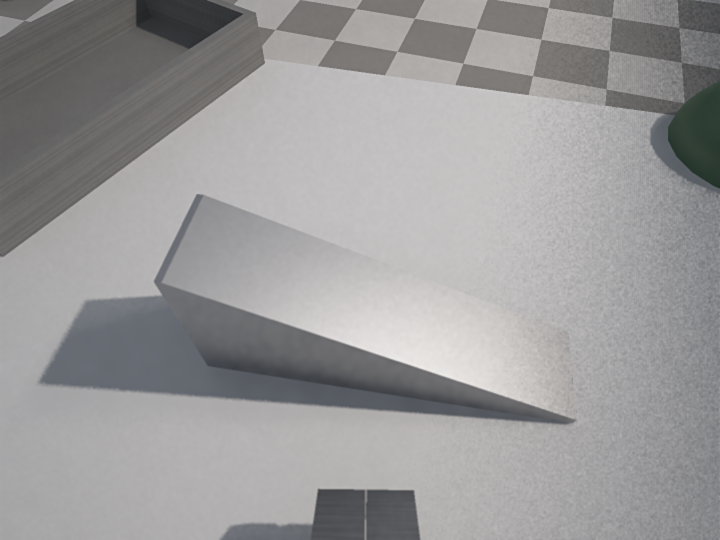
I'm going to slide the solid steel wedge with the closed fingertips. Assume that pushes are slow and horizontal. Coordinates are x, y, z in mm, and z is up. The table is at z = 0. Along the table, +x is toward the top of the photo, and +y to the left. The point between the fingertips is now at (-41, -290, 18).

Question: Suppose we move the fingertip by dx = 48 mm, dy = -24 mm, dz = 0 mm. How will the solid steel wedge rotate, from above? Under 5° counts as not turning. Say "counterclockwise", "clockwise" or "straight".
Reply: counterclockwise
